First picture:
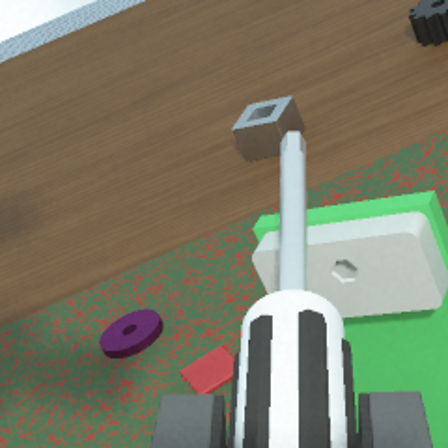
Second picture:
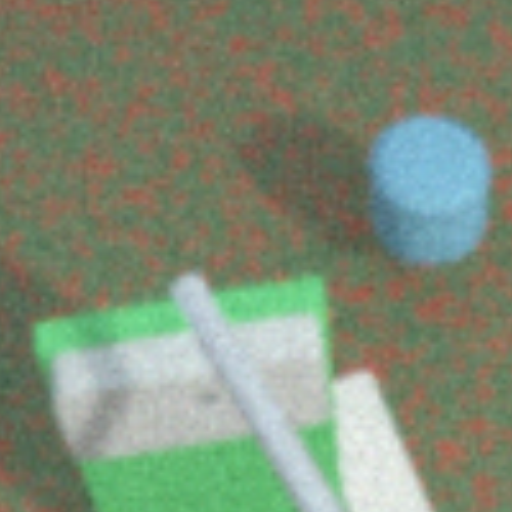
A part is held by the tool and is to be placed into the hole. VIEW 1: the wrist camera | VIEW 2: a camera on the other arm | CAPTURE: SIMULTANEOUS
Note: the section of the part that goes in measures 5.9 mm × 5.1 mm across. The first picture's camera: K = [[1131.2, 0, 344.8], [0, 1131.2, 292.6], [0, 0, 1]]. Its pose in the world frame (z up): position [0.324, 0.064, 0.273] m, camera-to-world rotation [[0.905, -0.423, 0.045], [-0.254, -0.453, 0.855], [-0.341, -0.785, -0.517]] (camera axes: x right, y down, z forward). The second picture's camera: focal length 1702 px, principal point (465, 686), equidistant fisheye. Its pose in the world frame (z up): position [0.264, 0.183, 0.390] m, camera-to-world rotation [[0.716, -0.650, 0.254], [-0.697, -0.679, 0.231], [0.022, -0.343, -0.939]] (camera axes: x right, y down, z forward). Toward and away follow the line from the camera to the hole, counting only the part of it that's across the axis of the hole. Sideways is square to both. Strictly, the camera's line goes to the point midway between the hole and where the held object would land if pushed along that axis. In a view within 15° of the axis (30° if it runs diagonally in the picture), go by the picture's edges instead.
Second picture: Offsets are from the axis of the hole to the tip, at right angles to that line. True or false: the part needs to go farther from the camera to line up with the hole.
True
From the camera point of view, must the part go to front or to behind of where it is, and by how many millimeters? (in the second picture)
To behind, 41 mm
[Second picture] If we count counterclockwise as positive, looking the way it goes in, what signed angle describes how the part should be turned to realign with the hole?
21°
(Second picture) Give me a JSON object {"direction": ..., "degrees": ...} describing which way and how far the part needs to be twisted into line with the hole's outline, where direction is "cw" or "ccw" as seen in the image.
{"direction": "ccw", "degrees": 21}
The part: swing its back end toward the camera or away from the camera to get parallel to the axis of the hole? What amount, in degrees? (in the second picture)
0°
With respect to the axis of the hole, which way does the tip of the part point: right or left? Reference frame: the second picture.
Left
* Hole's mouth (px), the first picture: (344, 271)
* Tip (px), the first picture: (293, 140)
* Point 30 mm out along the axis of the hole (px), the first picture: (307, 345)
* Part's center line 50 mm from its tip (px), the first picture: (293, 250)
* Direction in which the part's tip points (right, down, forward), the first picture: [-0.04, -0.56, 0.83]
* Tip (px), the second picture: (185, 284)
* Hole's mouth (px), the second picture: (198, 402)
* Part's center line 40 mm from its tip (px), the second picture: (302, 480)
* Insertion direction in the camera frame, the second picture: [-0.18, -0.93, 0.33]
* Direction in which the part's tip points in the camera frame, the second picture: [-0.50, -0.82, 0.26]
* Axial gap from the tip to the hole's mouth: 2 mm
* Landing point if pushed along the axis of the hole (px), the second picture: (183, 274)
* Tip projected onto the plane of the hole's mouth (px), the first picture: (296, 136)
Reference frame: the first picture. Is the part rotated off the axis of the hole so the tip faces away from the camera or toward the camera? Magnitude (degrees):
Away, 14°
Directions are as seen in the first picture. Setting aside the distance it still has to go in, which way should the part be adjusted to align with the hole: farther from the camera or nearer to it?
Farther
